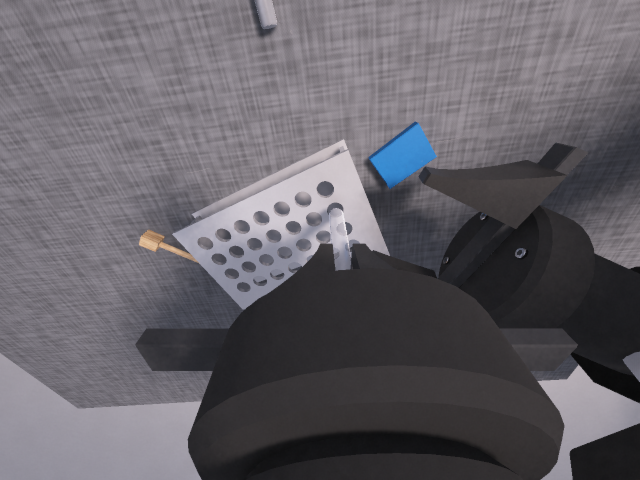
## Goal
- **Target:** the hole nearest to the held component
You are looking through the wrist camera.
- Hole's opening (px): (335, 210)
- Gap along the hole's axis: 8.6 mm
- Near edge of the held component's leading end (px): (335, 208)
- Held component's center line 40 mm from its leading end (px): (340, 253)
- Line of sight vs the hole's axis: 26 deg
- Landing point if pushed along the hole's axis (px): (335, 207)
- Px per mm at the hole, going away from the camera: 1.4

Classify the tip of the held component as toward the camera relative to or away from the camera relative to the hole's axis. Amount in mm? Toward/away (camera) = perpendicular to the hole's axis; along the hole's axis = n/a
Toward, 1.6 mm

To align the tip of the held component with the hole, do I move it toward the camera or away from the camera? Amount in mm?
Away, 1.6 mm

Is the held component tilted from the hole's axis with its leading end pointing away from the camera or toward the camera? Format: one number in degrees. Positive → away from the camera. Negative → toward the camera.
0
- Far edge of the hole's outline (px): (336, 217)
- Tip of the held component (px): (336, 214)
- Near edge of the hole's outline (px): (334, 202)
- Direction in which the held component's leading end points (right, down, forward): [0.00, -0.54, 0.84]
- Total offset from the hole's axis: 1.7 mm
